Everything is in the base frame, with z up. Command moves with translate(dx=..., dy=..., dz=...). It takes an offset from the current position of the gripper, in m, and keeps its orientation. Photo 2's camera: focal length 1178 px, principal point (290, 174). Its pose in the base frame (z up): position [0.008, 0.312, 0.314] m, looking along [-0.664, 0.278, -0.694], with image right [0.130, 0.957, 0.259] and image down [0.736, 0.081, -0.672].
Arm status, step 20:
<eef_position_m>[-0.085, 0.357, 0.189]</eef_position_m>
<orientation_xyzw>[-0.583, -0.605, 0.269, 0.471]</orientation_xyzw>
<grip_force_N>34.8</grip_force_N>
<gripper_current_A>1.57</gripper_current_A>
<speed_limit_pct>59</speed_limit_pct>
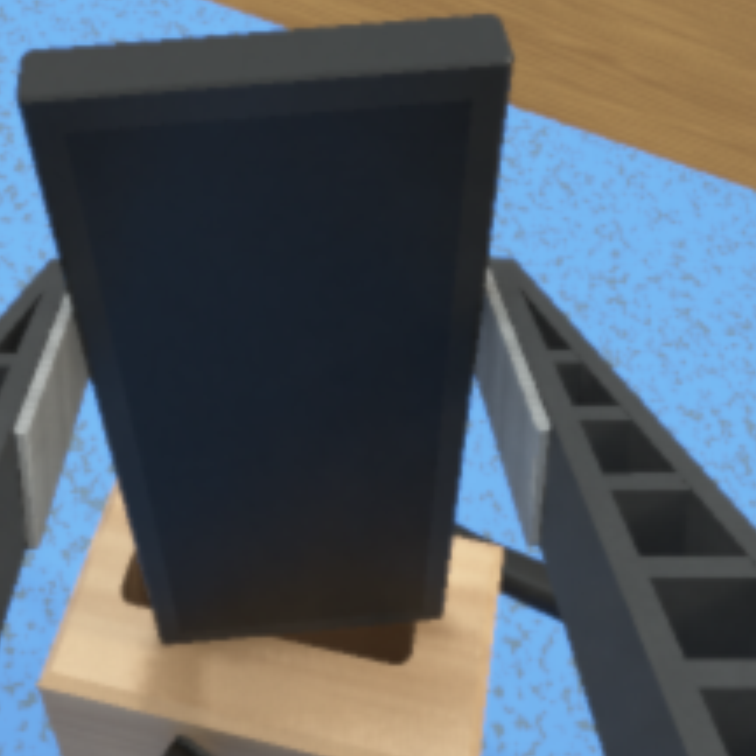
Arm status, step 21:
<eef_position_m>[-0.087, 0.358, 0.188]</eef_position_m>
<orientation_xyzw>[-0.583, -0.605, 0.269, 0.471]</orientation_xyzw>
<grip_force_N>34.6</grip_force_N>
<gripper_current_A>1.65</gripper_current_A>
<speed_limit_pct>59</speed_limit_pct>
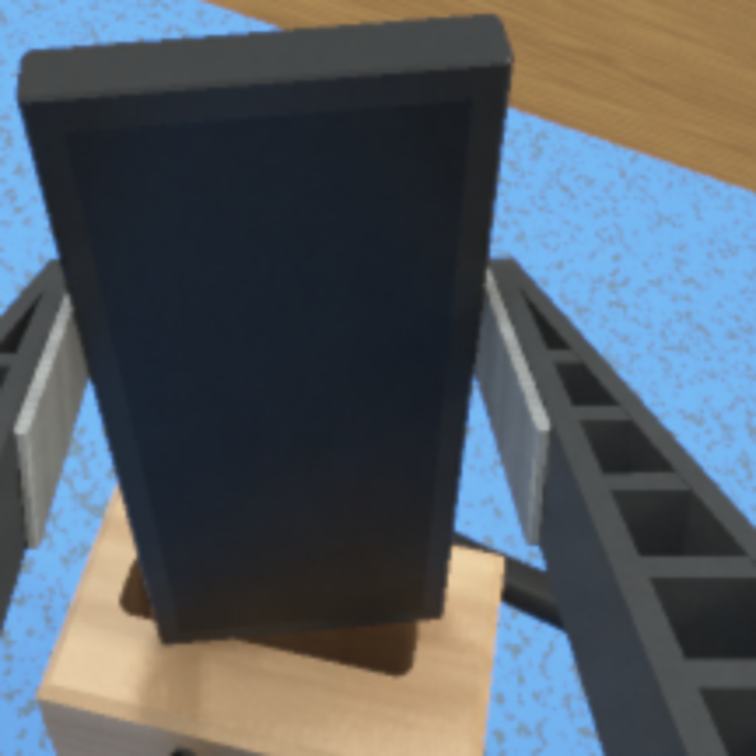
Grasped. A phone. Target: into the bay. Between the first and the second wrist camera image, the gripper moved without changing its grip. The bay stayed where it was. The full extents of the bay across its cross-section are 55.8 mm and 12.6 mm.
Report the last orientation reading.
[-0.583, -0.605, 0.269, 0.471]
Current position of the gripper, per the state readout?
[-0.087, 0.358, 0.188]
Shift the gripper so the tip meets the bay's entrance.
translate(dx=-0.002, dy=-0.005, dz=-0.006)
